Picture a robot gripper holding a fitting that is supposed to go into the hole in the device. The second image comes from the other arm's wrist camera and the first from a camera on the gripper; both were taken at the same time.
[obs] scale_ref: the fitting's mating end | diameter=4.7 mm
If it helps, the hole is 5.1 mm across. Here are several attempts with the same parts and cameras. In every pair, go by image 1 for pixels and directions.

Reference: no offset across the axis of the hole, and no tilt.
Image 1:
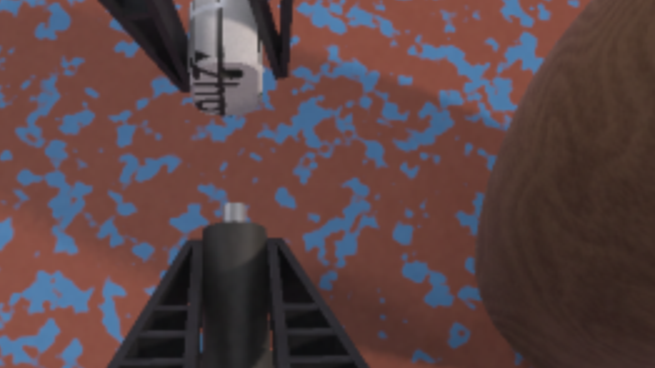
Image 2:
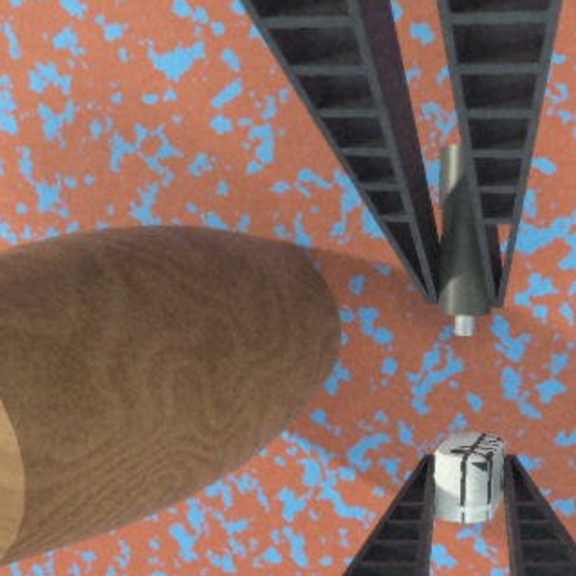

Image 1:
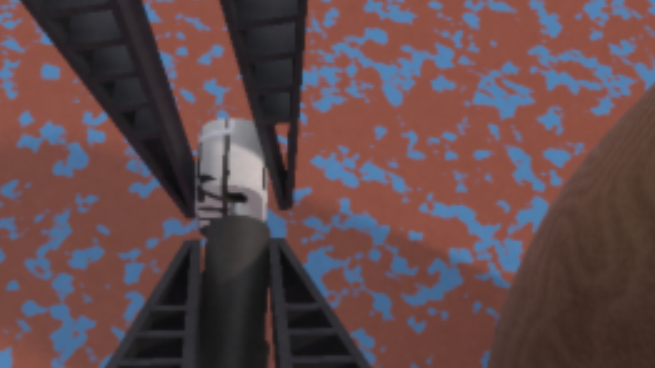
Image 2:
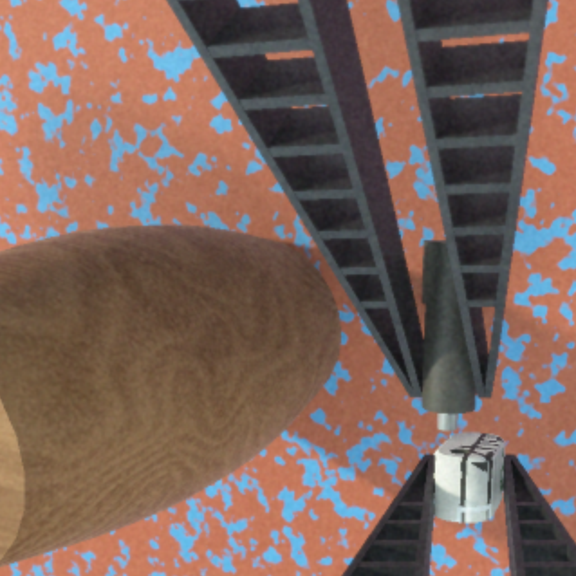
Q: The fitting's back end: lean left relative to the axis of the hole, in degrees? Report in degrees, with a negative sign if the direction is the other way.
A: 1
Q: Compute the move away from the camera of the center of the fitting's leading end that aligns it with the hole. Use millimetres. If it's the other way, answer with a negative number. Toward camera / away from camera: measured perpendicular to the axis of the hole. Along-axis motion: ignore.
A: 9.4
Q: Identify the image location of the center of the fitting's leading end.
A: [240, 209]
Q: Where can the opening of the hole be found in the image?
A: [236, 198]
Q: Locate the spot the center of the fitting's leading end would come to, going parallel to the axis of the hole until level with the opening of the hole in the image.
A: [241, 175]

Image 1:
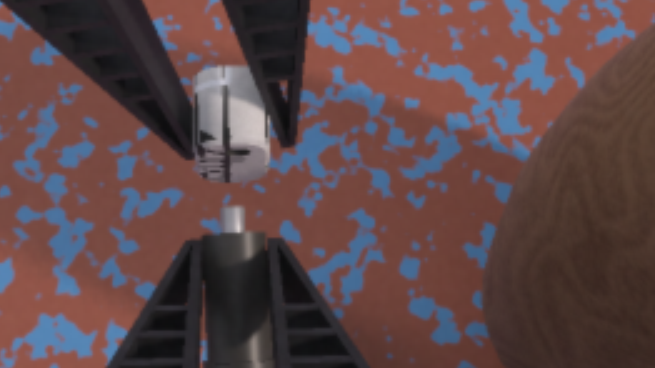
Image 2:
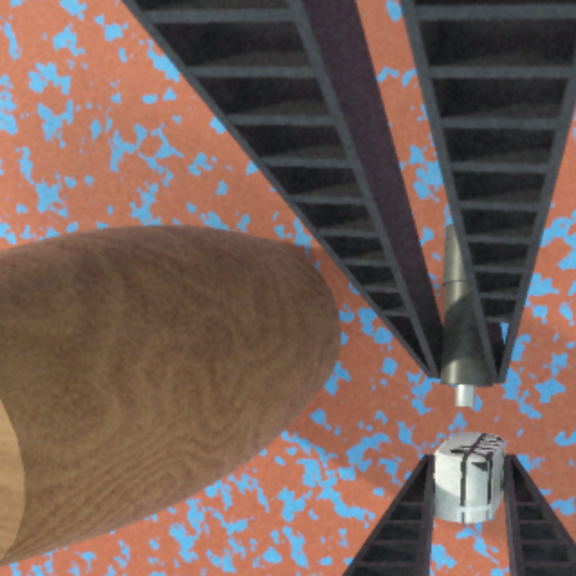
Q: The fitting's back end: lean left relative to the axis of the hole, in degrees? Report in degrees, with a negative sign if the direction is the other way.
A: -1
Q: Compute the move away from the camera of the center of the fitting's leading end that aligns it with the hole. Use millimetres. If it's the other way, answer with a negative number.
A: 3.2
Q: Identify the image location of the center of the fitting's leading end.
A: [231, 206]
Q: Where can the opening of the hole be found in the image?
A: [238, 152]
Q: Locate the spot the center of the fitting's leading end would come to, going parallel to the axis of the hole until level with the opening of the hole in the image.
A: [230, 147]

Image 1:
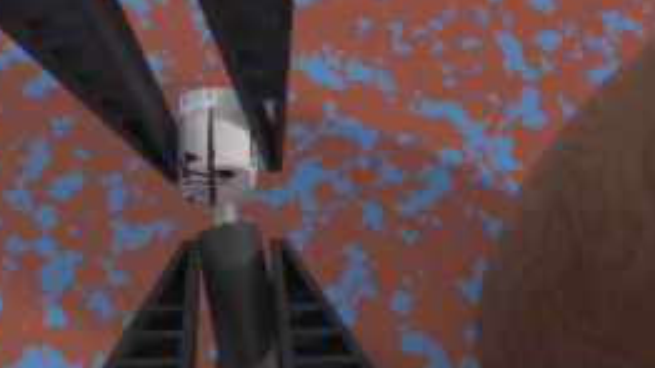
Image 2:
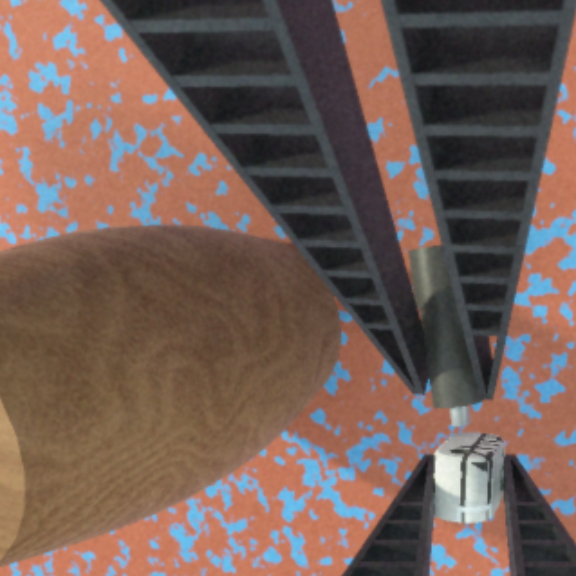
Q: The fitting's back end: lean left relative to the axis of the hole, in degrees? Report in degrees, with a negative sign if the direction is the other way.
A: -10
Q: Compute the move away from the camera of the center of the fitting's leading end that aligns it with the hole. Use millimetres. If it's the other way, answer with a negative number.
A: 1.0
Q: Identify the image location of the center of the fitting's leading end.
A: [222, 207]
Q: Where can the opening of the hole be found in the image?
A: [223, 174]
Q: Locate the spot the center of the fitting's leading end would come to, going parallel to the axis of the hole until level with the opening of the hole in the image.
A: [221, 172]
